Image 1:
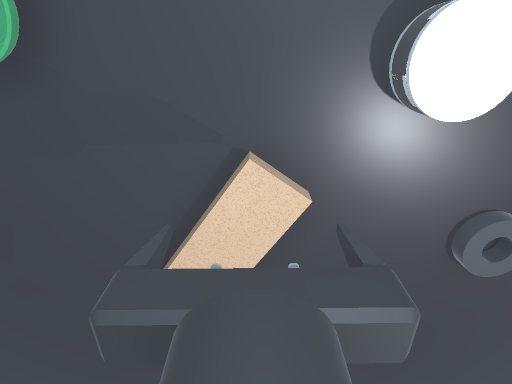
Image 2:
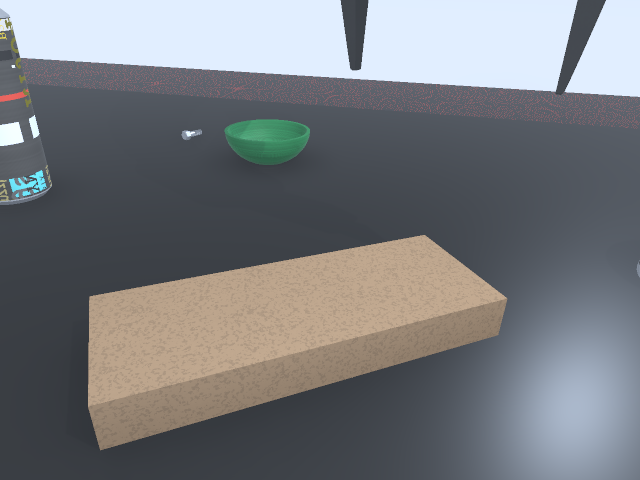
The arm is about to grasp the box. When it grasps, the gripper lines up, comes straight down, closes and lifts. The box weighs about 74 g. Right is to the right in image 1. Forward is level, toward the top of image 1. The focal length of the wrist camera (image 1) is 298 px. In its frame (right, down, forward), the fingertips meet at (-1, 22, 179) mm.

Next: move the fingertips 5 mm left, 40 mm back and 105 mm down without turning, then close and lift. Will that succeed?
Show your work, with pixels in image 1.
Open fingertips: (198, 206) and (299, 205)
Their height above the table: 9 mm
Way in: a finger hits the box at (304, 209).
Answer: No
